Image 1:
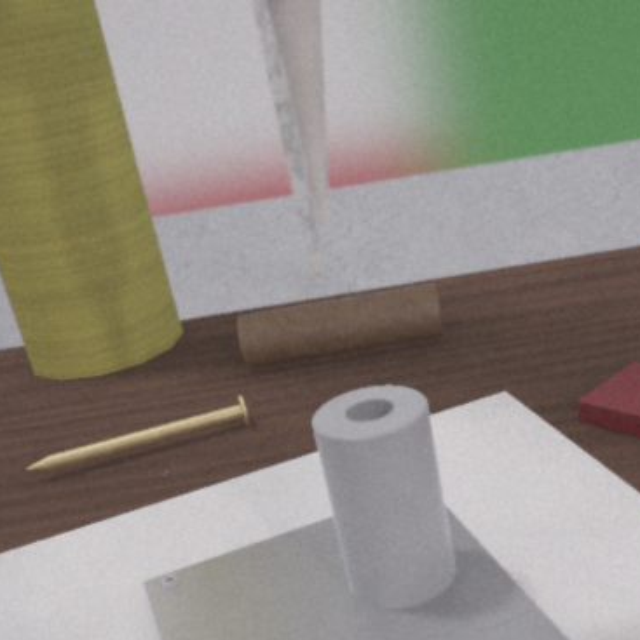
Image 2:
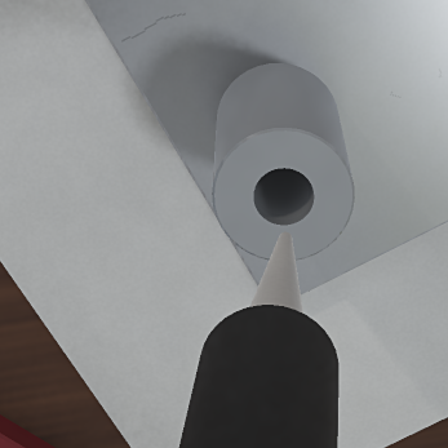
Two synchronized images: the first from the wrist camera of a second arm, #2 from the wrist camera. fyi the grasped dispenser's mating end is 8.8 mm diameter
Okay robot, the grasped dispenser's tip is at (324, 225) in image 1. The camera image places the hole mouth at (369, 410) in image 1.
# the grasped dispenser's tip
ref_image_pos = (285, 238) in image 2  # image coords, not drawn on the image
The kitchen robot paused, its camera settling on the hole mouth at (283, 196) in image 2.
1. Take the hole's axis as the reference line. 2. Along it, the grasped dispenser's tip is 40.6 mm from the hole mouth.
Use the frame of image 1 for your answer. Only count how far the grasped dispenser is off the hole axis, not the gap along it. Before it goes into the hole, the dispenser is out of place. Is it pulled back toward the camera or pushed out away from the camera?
Pulled back

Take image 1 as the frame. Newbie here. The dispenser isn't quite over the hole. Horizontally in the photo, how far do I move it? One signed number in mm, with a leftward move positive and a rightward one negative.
-1.4 mm

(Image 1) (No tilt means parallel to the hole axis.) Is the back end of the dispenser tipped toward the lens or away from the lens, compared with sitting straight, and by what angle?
Toward the lens, 2°

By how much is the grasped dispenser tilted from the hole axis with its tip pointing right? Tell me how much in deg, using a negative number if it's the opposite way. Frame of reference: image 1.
-4

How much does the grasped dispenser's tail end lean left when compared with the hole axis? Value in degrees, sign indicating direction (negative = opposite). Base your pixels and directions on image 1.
-4

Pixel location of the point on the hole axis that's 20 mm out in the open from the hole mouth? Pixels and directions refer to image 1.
(350, 316)

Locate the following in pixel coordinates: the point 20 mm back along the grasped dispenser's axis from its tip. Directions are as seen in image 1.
(308, 107)

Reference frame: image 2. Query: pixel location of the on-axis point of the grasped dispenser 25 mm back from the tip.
(276, 314)

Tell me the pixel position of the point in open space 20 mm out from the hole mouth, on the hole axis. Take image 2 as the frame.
(287, 243)

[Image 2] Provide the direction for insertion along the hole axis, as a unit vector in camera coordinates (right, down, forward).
[-0.10, -0.43, 0.90]

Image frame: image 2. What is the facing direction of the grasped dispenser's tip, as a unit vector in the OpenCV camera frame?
[-0.03, -0.41, 0.91]

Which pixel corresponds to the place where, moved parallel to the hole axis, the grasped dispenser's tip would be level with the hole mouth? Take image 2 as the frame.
(278, 143)

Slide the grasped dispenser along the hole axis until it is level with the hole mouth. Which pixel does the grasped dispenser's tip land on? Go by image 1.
(366, 431)

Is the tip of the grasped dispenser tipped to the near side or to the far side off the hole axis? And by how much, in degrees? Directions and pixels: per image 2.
1° to the far side
